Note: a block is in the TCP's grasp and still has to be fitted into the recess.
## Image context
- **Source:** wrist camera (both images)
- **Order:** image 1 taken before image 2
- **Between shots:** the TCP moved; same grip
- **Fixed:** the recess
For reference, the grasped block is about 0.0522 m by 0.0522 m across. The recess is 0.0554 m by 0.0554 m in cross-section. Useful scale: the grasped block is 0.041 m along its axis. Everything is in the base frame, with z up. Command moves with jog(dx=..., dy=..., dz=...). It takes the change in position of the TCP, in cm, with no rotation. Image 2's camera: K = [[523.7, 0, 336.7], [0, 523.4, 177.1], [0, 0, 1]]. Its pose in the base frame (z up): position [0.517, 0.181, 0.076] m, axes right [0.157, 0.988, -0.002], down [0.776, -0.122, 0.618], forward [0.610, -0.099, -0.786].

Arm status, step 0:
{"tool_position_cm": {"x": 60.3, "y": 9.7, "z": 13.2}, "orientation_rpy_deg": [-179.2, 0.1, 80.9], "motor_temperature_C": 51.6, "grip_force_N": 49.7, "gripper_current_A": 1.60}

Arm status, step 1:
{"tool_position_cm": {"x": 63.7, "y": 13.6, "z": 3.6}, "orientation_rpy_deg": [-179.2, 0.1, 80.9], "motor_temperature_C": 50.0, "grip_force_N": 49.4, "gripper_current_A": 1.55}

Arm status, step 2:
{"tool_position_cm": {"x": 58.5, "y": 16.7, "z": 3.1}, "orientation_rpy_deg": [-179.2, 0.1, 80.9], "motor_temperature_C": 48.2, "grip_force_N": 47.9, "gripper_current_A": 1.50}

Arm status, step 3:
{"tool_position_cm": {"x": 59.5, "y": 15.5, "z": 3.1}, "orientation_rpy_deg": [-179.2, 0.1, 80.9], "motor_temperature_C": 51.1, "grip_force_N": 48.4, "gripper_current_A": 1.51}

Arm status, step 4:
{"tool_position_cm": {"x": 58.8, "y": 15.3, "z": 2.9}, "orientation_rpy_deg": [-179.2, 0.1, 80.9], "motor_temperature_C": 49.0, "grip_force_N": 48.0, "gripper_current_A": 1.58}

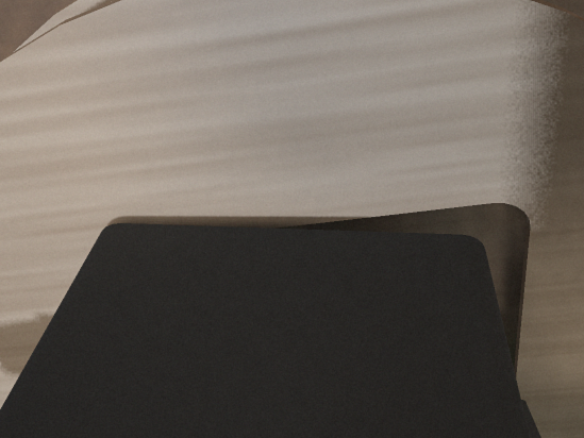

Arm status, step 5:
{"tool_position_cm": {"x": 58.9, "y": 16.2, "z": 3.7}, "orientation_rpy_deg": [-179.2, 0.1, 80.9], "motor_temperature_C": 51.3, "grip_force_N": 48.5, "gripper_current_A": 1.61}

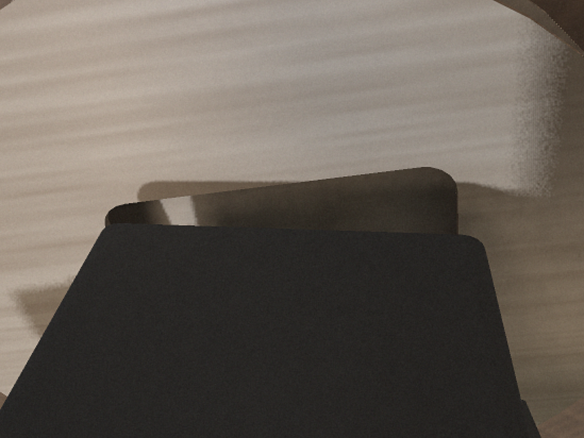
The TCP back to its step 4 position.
jog(dx=-0.1, dy=-0.9, dz=-0.8)
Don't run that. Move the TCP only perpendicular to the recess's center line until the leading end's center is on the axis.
jog(dx=0.3, dy=0.0, dz=0.0)
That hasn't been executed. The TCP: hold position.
jog(dx=0.0, dy=0.0, dz=0.0)
